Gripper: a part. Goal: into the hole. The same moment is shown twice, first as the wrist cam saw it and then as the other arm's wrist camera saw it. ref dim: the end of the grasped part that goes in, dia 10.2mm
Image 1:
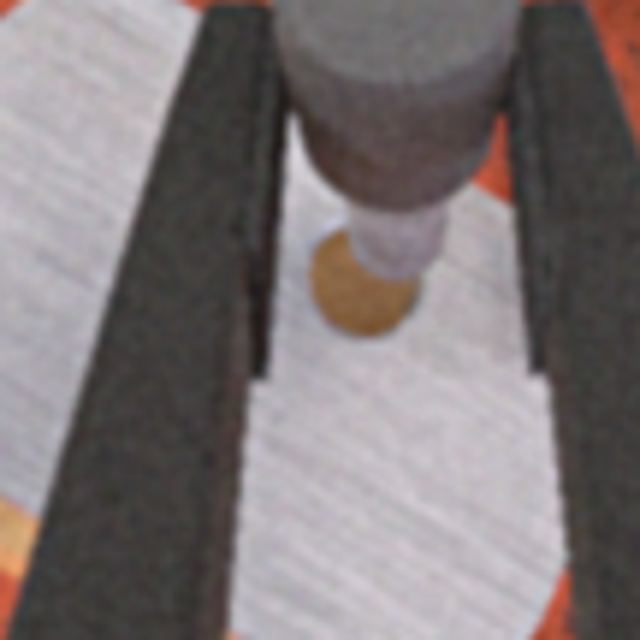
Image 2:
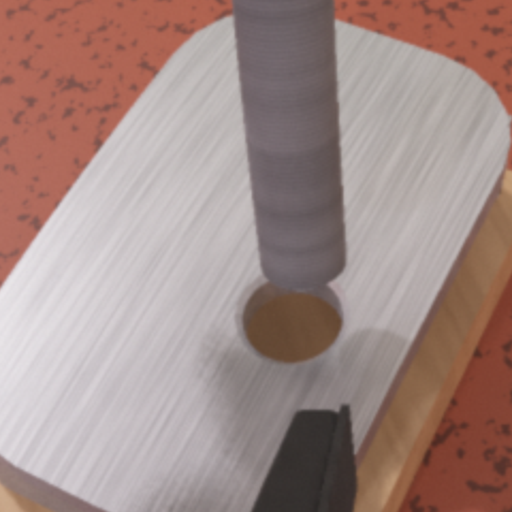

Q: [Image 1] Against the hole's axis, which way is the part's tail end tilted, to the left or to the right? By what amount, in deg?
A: 17° left

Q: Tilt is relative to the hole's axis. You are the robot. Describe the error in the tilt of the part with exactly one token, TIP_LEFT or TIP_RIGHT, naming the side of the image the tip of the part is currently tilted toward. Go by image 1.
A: TIP_RIGHT

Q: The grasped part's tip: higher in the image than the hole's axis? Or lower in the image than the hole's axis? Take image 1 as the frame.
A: higher

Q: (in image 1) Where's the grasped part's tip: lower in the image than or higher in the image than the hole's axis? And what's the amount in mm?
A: 2.2 mm higher
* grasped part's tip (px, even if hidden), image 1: (398, 232)
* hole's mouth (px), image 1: (369, 275)
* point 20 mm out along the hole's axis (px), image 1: (425, 232)
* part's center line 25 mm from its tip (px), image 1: (397, 168)
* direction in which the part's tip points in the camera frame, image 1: [-0.04, 0.40, 0.92]
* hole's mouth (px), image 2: (292, 314)
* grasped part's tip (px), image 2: (304, 266)
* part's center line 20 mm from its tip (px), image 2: (291, 121)
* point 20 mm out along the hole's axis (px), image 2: (279, 220)
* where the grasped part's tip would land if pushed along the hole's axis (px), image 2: (309, 313)
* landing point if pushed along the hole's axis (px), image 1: (369, 255)
